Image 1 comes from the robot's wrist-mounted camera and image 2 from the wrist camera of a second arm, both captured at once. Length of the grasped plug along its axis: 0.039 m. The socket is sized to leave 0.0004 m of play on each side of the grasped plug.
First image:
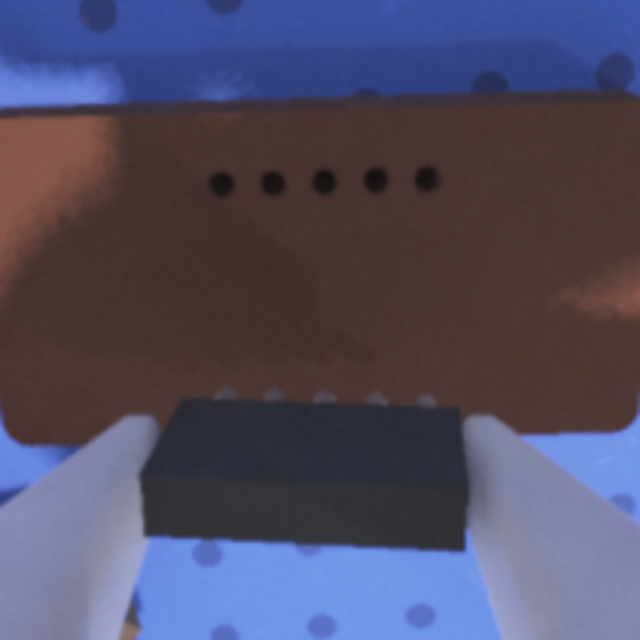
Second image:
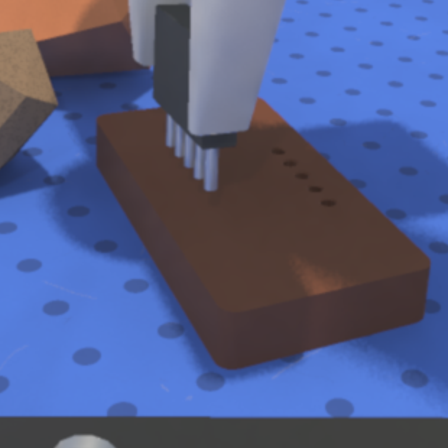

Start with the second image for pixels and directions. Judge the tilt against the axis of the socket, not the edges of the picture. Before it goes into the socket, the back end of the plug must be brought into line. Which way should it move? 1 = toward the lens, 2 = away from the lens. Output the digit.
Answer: 1
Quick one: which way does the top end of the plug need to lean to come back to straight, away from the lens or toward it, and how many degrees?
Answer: Toward the lens, 6°
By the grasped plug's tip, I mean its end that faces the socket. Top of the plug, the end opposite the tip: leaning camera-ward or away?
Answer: Away
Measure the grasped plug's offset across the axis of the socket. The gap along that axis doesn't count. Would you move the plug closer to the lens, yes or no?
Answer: No
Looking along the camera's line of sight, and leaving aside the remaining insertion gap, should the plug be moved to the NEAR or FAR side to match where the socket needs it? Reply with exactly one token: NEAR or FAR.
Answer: FAR
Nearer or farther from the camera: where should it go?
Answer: farther
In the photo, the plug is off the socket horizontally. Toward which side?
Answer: The left side
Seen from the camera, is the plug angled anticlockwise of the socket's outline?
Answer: No
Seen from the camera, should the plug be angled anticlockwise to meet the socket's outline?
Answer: Yes
